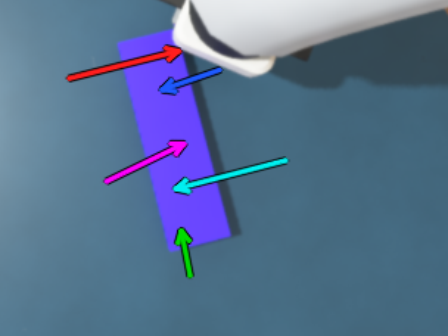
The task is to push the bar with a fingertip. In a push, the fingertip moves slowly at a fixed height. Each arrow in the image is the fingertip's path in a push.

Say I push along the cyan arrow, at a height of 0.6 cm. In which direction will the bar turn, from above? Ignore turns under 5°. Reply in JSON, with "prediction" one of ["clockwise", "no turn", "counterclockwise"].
{"prediction": "clockwise"}
